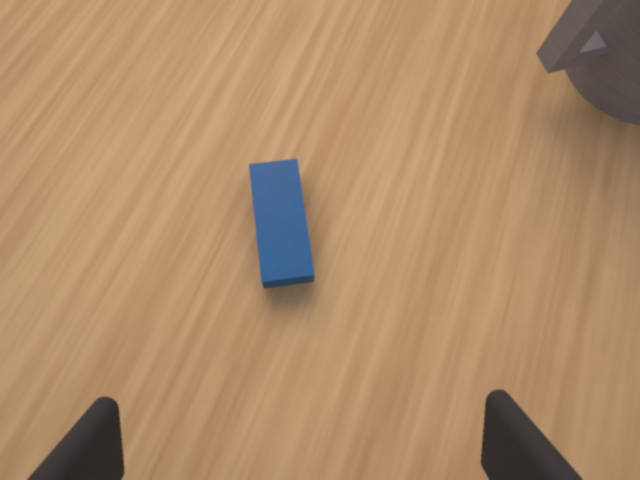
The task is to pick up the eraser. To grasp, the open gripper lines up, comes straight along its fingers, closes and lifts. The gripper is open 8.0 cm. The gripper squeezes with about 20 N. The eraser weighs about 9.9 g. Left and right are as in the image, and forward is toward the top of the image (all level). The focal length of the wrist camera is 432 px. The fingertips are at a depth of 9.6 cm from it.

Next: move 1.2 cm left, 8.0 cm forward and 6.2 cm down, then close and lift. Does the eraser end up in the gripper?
Yes
